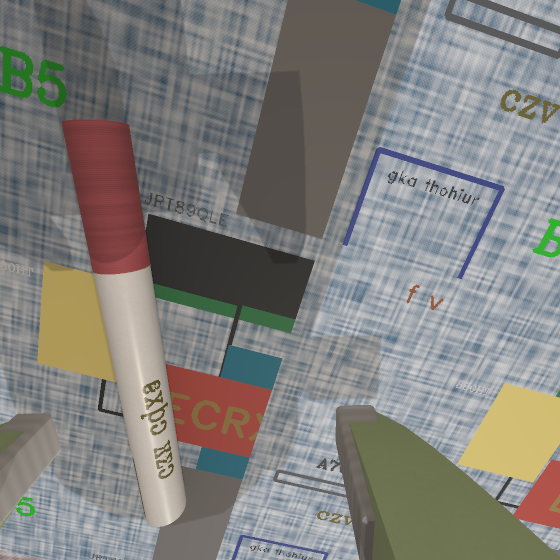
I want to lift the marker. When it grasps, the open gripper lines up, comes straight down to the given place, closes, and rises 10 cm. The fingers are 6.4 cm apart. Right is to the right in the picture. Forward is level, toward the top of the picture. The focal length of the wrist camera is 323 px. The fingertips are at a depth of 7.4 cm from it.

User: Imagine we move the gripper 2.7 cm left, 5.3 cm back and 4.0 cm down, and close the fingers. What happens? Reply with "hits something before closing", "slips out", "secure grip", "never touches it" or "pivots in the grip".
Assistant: secure grip
